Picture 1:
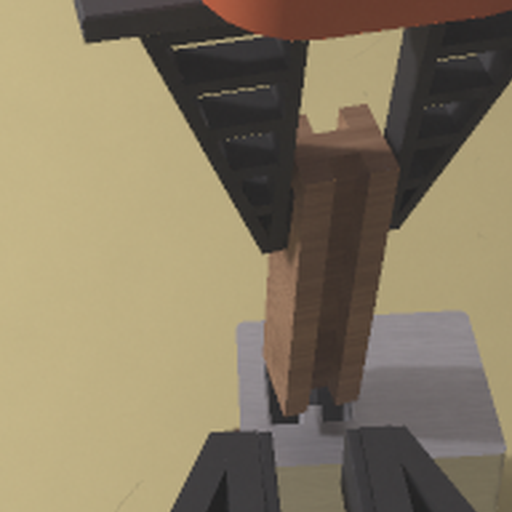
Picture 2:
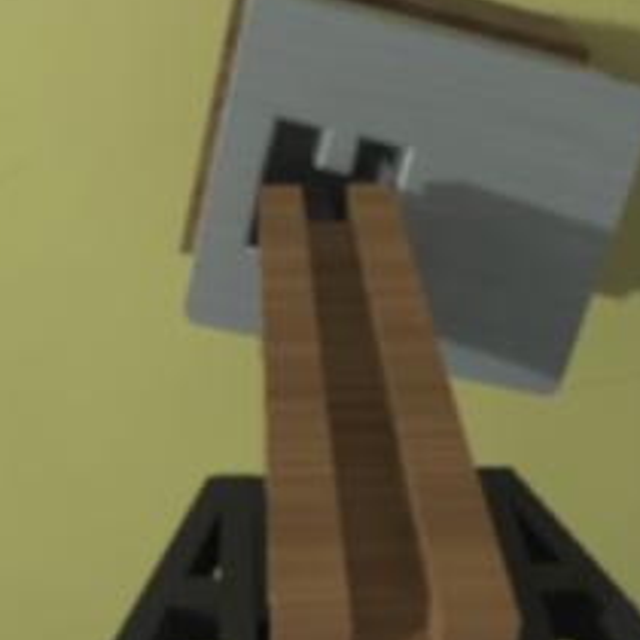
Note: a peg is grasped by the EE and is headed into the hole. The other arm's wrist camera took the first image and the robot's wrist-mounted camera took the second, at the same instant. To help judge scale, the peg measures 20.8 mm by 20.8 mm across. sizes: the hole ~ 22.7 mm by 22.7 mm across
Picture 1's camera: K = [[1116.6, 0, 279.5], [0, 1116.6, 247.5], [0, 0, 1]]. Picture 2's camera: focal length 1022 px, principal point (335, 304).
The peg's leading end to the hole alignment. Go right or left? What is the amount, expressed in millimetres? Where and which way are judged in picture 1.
0 mm
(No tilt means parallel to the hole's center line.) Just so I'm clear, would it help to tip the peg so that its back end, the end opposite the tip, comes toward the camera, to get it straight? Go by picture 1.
No
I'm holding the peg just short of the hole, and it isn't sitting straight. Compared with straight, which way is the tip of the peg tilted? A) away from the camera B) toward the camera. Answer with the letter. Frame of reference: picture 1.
A
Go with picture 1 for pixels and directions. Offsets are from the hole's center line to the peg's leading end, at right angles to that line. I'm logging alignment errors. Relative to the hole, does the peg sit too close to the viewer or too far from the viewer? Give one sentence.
It sits too close to the viewer.
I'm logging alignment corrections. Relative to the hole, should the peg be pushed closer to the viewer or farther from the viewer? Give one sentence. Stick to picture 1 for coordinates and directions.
It should be pushed farther from the viewer.
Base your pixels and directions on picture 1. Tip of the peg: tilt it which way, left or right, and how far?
4° to the right
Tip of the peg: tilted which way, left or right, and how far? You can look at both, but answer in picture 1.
4° to the left
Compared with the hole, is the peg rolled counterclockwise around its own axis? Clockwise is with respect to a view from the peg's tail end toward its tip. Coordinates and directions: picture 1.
Yes
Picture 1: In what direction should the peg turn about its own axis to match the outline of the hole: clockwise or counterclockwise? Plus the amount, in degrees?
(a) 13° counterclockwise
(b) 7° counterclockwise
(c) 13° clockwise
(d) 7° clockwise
c
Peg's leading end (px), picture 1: (309, 377)
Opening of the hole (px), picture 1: (308, 390)
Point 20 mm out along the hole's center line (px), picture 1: (308, 338)
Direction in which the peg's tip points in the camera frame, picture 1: [-0.05, 0.65, 0.75]
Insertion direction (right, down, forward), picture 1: [0.02, 0.79, 0.62]
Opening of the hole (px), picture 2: (326, 199)
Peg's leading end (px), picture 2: (323, 243)
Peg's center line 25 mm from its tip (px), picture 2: (335, 326)
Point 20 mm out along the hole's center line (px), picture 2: (336, 230)
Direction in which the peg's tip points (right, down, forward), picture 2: [-0.08, -0.52, 0.85]
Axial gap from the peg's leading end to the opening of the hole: 10 mm
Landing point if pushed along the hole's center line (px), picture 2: (319, 227)
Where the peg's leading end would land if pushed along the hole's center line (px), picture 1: (309, 403)
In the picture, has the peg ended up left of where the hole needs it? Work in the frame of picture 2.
Yes
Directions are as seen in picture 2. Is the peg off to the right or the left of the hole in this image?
The left
